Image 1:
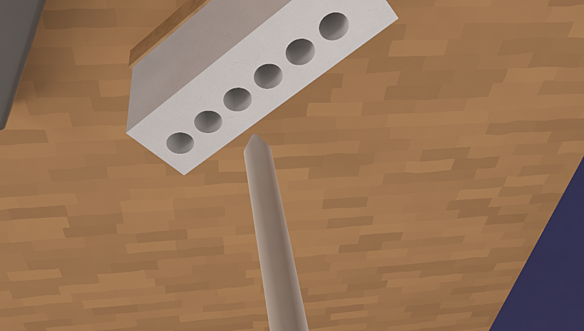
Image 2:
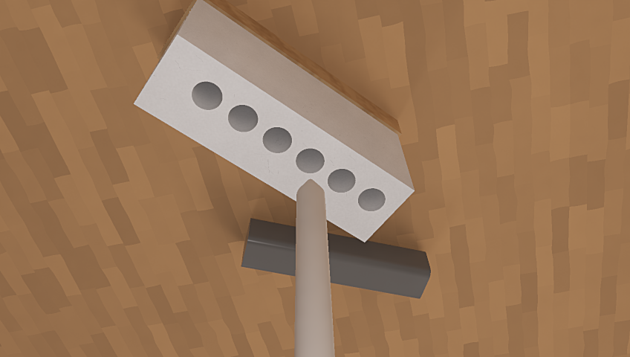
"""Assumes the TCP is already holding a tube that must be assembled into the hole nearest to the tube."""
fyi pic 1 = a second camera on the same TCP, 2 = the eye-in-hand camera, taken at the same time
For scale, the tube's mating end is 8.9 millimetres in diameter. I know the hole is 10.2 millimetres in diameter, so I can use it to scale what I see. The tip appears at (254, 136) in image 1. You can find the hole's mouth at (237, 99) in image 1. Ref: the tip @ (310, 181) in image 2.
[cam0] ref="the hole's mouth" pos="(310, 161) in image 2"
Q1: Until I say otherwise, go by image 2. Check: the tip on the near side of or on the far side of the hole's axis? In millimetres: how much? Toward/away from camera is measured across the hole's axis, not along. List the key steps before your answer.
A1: Image 2: tip at (310, 181), hole at (310, 161)
Image 1: tip at (254, 136), hole at (237, 99)
Let g be the gap along the axis, d the offset away from image 2's camera, and s the offset to the right in image 2
s ≈ -0.1 mm
In image 2 it looks 6.7 mm out along the axis: 0.49 g + 0.87 d = 6.7
In image 1 it looks 12.7 mm out along the axis: 0.57 g - 0.26 d + 0.78 s = 12.7
Solving: g = 20.6 mm, d = -3.9 mm
Final answer: 3.9 mm to the near side
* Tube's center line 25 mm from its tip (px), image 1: (264, 188)
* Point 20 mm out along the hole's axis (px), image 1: (242, 134)
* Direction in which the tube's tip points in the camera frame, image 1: [-0.16, -0.66, 0.74]
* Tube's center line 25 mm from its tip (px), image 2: (311, 227)
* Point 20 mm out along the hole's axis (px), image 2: (310, 191)
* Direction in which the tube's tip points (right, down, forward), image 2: [-0.02, -0.52, 0.85]
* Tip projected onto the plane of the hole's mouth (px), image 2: (309, 151)
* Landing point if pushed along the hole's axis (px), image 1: (248, 101)
